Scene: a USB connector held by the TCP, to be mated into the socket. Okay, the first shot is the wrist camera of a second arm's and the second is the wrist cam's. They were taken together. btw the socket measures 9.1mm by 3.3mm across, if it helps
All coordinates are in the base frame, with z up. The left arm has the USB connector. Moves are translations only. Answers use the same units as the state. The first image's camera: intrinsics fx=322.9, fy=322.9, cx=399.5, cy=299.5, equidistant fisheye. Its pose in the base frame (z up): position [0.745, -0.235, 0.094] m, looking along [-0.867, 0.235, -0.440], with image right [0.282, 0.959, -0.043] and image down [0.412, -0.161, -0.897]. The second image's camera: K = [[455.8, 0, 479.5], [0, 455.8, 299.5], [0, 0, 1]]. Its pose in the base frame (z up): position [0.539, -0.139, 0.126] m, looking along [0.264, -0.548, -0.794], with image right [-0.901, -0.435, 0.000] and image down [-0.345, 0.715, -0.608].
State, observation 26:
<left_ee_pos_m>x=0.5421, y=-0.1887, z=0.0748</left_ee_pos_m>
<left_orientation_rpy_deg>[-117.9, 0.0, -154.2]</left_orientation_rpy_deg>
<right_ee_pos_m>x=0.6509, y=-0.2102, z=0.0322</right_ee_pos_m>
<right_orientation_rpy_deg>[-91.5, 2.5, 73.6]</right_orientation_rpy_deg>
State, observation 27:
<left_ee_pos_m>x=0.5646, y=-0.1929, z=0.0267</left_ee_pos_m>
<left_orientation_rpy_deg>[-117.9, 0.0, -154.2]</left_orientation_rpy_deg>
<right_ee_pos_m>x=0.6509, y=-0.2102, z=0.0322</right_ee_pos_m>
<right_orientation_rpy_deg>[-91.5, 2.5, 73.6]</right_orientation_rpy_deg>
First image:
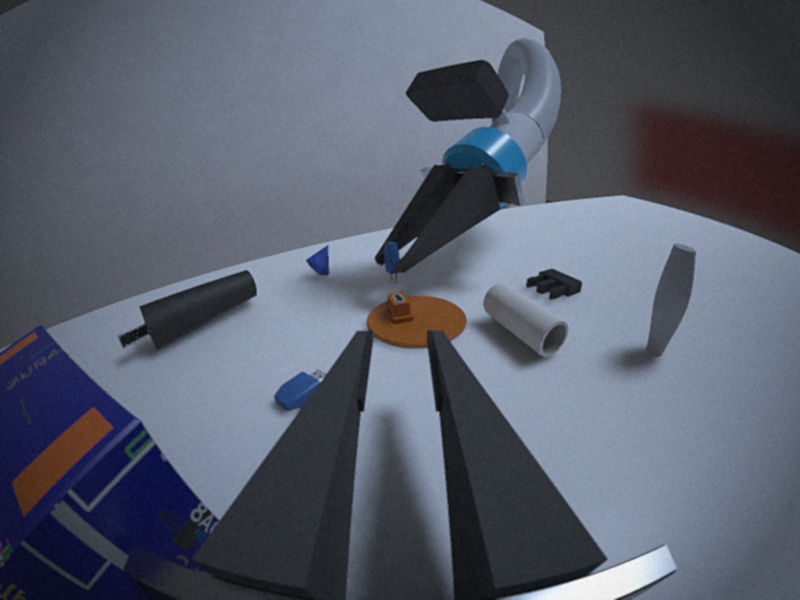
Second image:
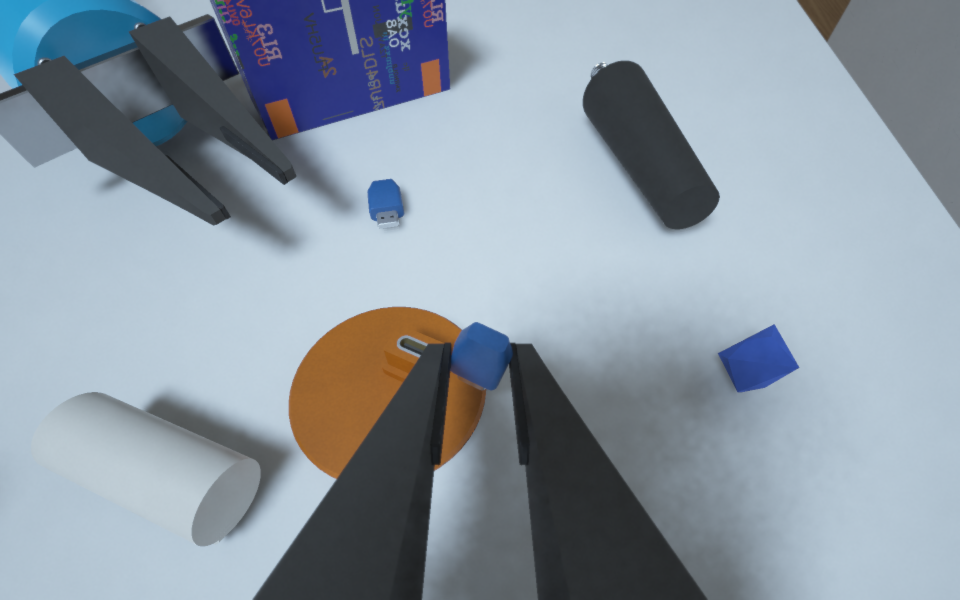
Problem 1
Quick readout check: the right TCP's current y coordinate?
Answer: -0.2102

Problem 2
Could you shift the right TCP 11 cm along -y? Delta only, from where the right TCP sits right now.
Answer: x=0.0000, y=-0.1100, z=0.0000
